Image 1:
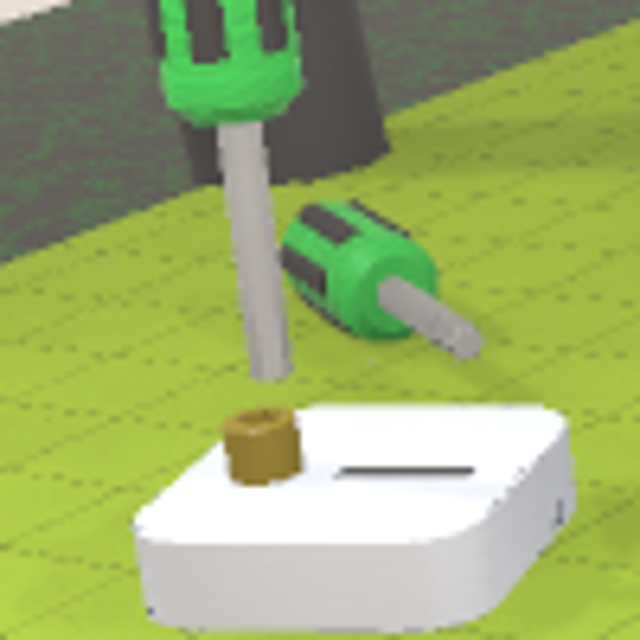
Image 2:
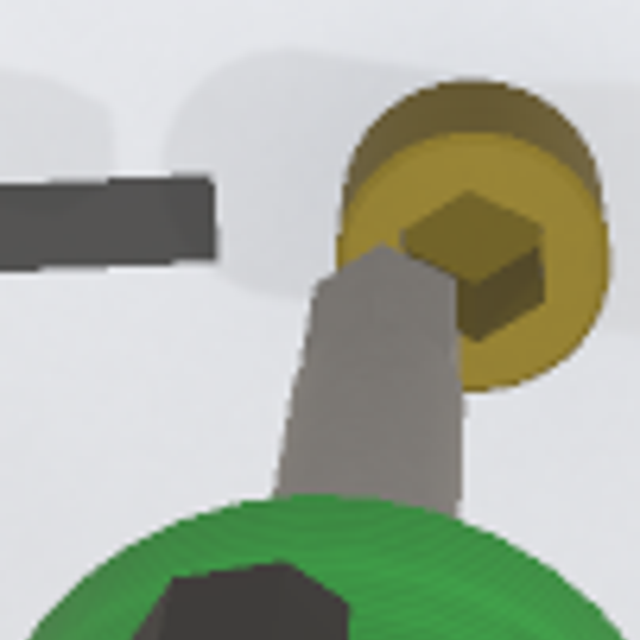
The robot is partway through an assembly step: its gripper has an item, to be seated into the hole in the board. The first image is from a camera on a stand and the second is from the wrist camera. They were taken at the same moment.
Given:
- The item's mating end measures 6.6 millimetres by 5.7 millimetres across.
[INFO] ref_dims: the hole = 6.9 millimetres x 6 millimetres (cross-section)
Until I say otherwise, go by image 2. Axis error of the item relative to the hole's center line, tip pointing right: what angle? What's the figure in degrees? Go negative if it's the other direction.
1
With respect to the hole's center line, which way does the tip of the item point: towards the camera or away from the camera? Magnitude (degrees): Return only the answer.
0 degrees
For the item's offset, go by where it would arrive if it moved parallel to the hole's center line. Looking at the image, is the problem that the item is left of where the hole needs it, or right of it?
It's left of it.
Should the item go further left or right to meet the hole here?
right
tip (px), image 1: (272, 376)
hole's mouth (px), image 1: (258, 417)
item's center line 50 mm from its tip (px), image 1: (228, 48)
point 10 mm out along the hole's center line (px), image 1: (249, 355)
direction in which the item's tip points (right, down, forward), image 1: [0.10, 0.91, 0.41]
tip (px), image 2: (387, 316)
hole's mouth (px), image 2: (472, 267)
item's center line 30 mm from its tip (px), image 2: (352, 626)
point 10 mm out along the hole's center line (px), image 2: (473, 347)
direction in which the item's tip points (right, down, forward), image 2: [0.12, -0.29, 0.95]
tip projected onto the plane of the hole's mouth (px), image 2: (390, 264)
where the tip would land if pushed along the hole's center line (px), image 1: (278, 418)
